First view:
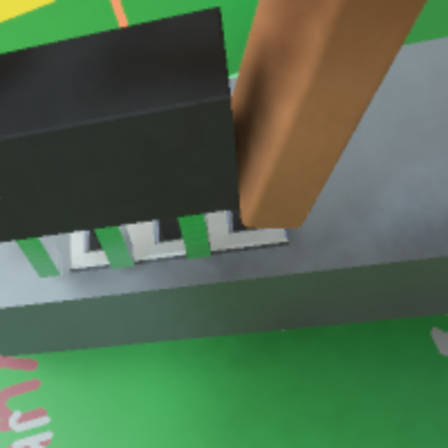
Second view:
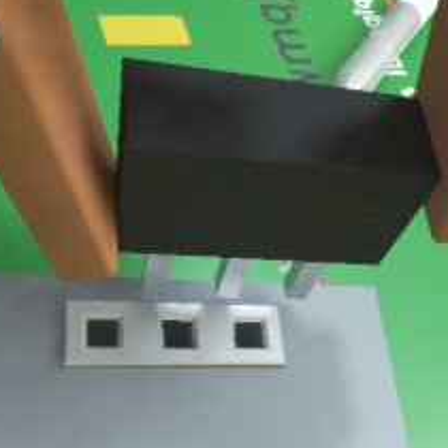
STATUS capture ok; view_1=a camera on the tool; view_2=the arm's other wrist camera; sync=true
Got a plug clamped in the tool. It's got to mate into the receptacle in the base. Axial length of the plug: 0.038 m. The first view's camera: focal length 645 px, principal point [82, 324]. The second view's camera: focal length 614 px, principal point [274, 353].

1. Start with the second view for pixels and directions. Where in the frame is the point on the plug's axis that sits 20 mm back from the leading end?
[253, 213]

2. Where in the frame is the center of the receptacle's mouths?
[178, 331]

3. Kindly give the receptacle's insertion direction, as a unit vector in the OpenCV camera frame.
[-0.26, 0.42, 0.87]

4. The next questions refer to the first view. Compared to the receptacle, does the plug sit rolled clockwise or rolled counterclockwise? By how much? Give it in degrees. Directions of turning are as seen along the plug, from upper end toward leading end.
0°

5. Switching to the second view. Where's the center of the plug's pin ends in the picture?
[226, 287]

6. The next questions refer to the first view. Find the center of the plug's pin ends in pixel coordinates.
[122, 257]

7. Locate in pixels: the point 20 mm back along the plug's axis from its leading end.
[91, 181]

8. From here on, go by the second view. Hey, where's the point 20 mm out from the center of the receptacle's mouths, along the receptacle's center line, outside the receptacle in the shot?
[197, 264]

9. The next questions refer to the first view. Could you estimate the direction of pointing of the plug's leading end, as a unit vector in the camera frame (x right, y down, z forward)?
[0.26, 0.42, 0.87]

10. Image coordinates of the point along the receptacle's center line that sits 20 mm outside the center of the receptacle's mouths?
[153, 145]

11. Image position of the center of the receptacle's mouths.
[172, 224]

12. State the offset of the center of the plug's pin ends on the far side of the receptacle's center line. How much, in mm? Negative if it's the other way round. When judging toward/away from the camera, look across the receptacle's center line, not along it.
-5

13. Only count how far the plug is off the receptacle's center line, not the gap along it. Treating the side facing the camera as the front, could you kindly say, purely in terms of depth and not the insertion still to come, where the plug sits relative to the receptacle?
In front of it

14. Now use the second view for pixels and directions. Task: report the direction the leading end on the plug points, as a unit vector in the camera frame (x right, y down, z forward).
[-0.26, 0.42, 0.87]

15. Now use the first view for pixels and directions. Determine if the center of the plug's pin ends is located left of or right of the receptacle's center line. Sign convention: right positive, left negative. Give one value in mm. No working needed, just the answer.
-9

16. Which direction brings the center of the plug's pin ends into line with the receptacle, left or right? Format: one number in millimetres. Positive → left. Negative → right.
-9

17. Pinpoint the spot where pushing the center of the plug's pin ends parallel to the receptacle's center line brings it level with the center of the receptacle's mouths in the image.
[126, 267]

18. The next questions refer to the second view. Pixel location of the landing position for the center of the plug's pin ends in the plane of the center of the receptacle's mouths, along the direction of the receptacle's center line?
[222, 296]

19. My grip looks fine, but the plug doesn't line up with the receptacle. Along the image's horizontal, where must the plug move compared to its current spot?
To the left of it.
